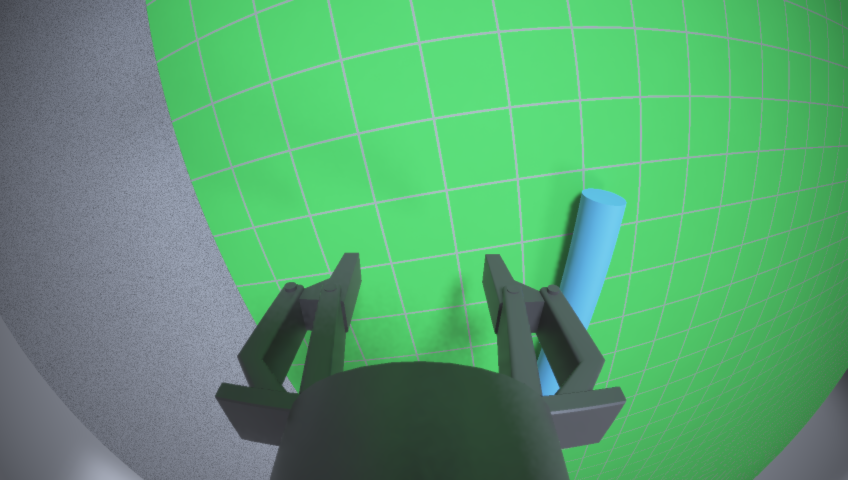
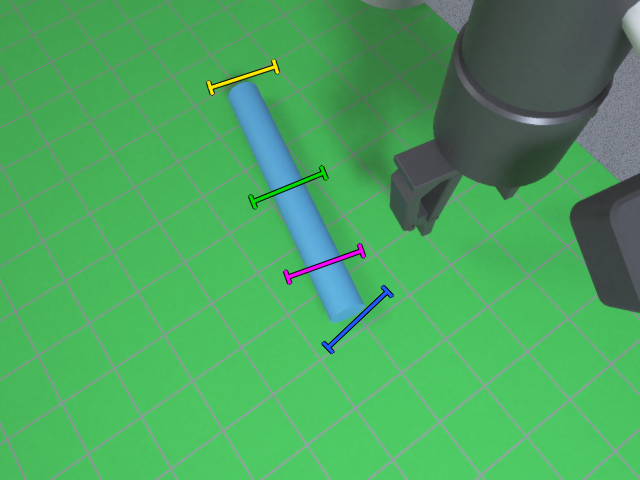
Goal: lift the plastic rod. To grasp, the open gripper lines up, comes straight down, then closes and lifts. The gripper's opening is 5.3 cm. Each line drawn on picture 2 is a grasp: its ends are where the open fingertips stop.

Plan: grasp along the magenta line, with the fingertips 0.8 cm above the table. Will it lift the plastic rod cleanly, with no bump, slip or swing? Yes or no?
Yes
